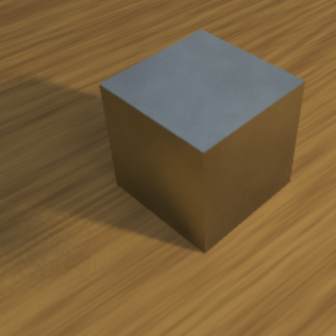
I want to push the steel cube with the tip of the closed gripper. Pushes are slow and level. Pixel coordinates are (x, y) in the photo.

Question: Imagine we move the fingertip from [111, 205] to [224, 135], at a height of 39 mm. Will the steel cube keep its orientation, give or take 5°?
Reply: No
